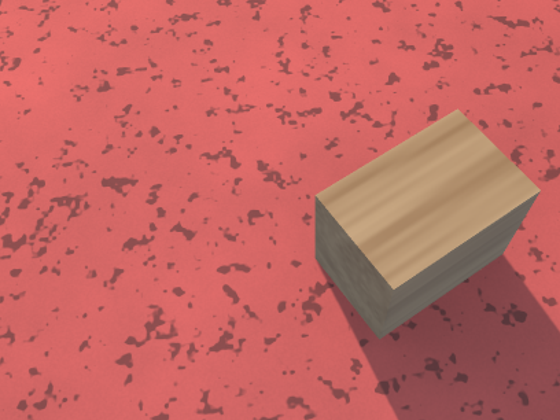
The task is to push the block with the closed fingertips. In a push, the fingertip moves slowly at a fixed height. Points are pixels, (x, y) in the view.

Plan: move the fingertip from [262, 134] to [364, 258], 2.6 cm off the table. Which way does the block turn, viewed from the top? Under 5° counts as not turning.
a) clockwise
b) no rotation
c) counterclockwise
c
